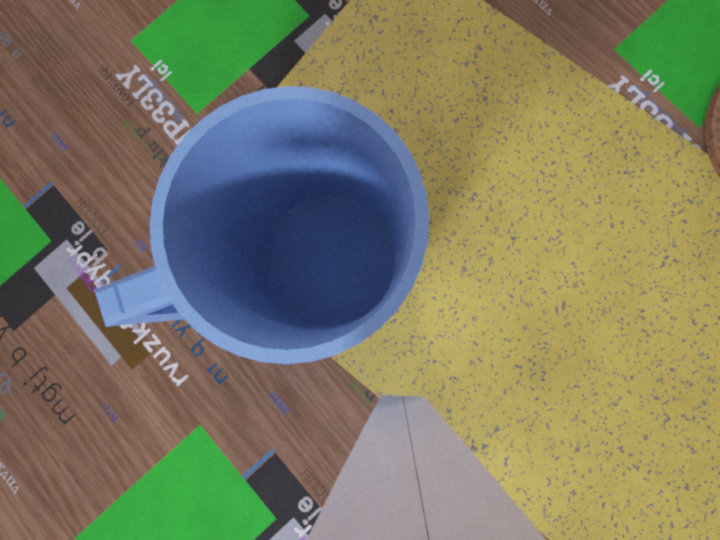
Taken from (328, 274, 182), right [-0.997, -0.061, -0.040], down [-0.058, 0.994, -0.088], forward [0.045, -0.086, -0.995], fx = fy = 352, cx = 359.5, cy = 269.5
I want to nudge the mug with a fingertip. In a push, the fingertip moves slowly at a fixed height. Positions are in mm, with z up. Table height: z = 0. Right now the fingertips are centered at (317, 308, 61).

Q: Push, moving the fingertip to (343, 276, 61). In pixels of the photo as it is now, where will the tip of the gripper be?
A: (328, 302)

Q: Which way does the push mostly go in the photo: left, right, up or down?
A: up

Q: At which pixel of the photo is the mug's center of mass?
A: (304, 254)

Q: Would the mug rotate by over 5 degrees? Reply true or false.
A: false
